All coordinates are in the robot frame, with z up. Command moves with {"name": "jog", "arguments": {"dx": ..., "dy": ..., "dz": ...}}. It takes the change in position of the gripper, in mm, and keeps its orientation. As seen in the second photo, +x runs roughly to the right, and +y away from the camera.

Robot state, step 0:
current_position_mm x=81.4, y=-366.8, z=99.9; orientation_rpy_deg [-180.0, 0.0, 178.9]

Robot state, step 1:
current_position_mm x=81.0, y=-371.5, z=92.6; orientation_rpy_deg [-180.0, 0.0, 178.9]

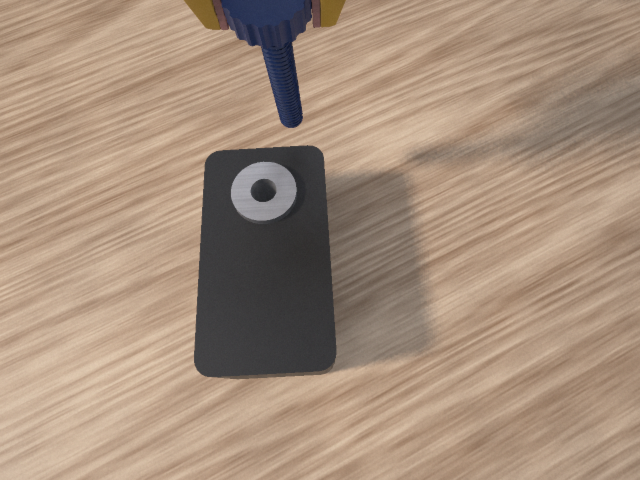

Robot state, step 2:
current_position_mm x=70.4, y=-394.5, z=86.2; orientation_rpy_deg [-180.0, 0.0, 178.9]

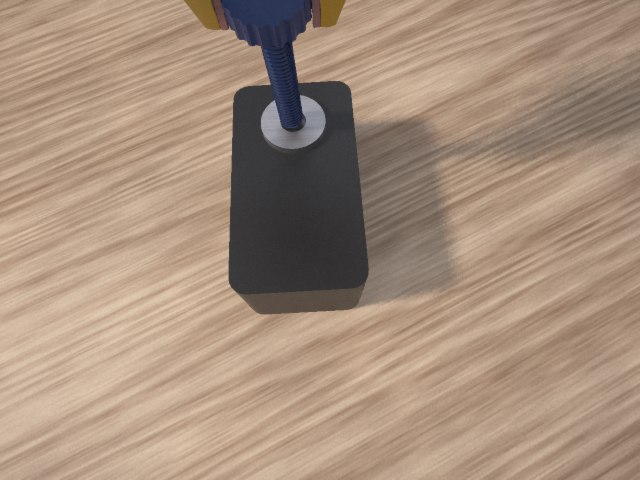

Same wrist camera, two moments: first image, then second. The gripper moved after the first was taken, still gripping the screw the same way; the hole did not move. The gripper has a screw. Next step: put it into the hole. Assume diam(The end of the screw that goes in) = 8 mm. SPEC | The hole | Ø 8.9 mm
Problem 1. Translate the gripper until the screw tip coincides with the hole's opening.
{"name": "jog", "arguments": {"dx": 0.3, "dy": 1.0, "dz": -2.9}}

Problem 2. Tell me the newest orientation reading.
[-180.0, 0.0, 178.9]

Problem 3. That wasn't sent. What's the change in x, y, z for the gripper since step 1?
x=-10.6, y=-23.0, z=-6.4
